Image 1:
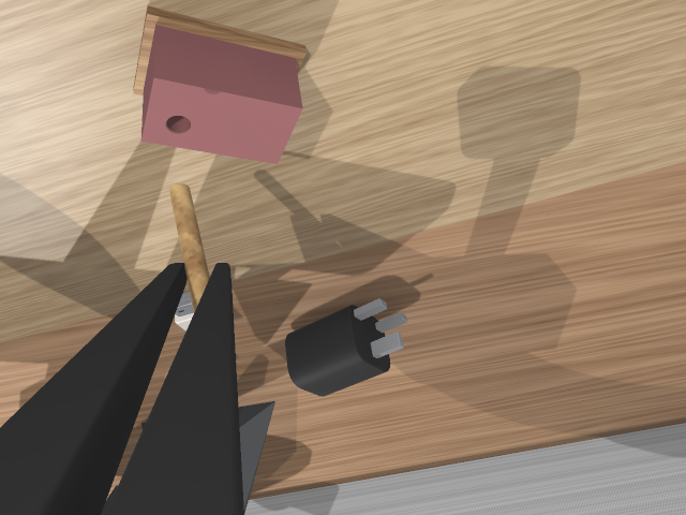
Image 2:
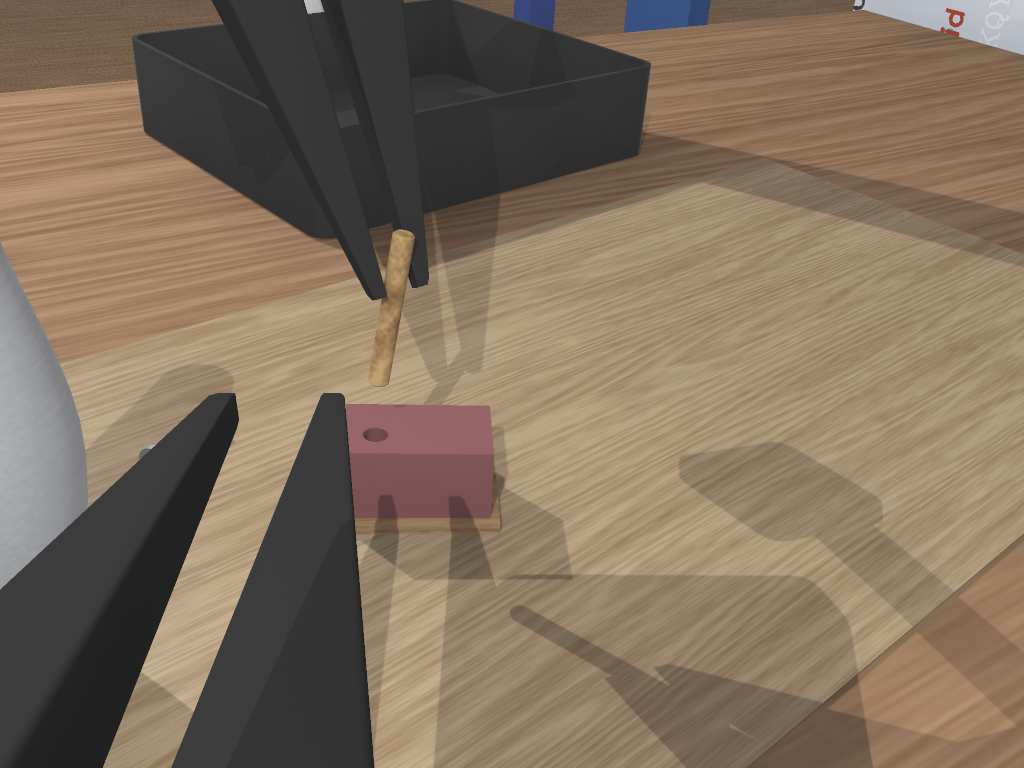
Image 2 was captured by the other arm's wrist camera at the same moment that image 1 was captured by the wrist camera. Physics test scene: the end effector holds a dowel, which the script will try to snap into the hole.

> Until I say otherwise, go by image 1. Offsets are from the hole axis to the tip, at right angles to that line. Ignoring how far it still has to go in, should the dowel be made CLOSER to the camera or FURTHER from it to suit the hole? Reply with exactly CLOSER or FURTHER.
CLOSER
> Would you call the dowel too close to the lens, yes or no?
No
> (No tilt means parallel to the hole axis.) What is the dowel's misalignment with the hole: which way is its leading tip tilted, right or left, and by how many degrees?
Left, 9 degrees
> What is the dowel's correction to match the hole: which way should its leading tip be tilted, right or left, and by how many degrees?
Right, 9 degrees
